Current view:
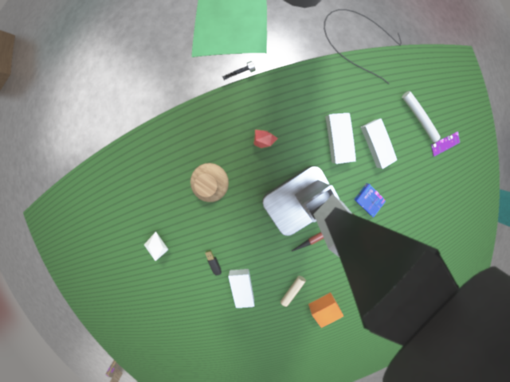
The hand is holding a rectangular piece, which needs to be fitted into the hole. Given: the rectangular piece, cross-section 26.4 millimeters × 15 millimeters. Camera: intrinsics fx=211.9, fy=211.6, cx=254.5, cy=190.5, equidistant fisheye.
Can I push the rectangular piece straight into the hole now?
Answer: Not yet. Tilt the rectangular piece's back end 3.6° right and 6.9° up in the image, pivoting on its tip. Twist it 18.1° clockwise, as seen from its back end. Move the rectangular piece 2.4 mm left and 1.5 mm up in the image. Then slide it straight in.
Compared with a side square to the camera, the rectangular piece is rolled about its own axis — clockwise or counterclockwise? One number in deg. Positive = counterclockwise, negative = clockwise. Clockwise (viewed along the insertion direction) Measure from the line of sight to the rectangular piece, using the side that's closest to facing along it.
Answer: +14.6
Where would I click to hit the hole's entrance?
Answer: (322, 204)
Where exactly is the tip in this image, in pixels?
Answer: (328, 208)
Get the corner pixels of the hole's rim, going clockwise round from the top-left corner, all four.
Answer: (305, 204), (330, 188), (338, 203), (314, 219)
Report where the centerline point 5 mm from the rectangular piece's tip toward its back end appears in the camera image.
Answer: (330, 211)
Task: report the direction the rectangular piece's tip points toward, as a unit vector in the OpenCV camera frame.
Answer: [0.07, -0.31, 0.95]
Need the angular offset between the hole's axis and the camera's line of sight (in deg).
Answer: 22.9°
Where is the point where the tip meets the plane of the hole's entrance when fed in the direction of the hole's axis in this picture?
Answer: (324, 205)
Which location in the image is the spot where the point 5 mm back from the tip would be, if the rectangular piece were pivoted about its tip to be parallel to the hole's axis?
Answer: (330, 210)
